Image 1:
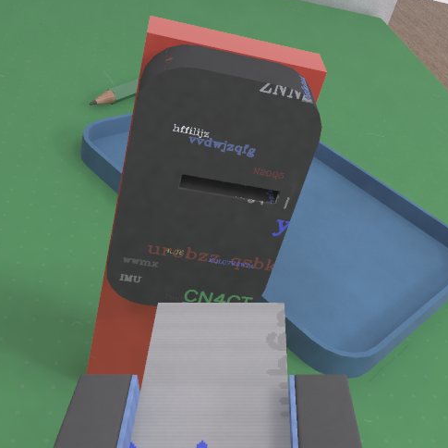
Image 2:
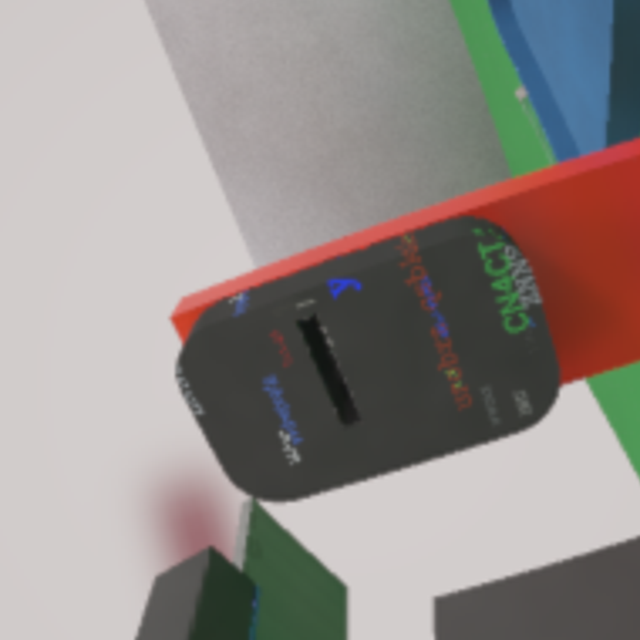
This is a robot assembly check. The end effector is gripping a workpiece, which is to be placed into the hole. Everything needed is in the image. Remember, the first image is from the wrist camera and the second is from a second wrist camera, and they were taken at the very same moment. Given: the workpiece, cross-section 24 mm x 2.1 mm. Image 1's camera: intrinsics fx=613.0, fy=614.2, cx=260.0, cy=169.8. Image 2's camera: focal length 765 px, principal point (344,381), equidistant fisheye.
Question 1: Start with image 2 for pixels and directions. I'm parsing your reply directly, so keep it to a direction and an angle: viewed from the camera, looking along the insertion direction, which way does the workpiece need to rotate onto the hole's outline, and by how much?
clockwise 15°
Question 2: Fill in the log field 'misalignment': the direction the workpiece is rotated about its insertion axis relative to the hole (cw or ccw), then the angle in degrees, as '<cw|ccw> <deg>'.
ccw 15
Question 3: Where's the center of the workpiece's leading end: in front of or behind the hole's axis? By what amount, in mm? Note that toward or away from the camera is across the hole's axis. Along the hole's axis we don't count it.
behind, 7 mm
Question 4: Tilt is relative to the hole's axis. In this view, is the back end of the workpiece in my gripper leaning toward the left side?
No
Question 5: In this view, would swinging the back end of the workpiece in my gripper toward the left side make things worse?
No
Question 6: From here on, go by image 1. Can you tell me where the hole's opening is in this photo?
(229,190)
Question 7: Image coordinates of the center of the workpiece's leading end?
(221,306)
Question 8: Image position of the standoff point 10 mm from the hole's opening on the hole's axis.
(231,213)
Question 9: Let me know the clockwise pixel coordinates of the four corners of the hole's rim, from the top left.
(182,175), (279,192), (274,204), (179,187)
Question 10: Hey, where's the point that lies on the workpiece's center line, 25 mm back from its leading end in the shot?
(212,420)
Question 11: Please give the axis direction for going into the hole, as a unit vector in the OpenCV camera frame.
[-0.09, -0.54, 0.83]
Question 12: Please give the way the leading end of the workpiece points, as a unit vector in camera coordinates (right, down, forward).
[0.00, -0.53, 0.85]
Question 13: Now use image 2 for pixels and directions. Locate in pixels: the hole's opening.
(330,373)
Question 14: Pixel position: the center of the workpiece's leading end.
(297,546)
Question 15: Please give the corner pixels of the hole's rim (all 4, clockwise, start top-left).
(297,321), (315,315), (361,421), (344,427)
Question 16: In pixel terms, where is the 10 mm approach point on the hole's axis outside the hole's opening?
(327,396)
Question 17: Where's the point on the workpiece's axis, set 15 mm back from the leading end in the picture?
(292,619)
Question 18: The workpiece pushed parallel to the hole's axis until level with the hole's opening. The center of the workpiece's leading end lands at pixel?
(317,400)
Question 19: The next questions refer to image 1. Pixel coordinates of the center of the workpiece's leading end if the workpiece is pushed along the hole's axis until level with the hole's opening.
(215,171)
